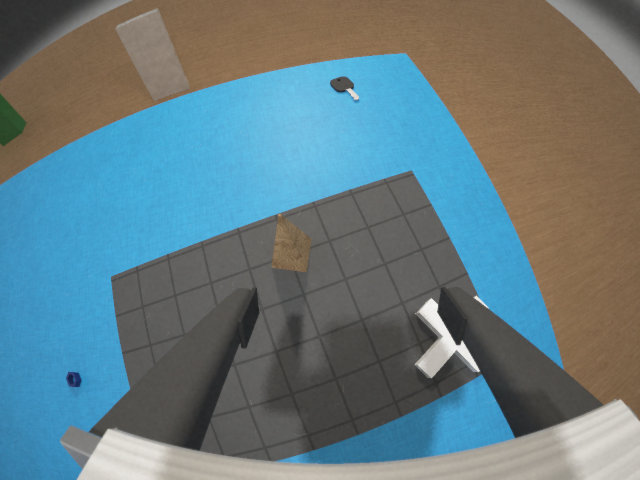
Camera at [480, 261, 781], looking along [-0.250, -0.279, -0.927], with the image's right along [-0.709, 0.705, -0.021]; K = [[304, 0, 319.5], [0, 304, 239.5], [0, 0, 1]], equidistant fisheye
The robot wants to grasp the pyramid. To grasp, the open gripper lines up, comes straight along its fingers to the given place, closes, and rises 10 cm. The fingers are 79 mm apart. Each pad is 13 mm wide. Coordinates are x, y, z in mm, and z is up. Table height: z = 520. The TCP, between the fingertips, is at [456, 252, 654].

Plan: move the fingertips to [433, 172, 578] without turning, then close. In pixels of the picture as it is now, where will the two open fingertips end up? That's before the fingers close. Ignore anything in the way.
[235, 222] and [339, 222]

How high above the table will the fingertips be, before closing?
58 mm

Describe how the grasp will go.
It's held firmly, and lifts cleanly.

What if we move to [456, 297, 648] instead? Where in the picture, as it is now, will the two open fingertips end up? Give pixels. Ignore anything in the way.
[331, 375] and [497, 361]

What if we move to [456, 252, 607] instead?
[275, 315] and [411, 314]

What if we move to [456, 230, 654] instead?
[227, 265] and [403, 266]

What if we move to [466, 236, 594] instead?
[251, 310] and [377, 311]
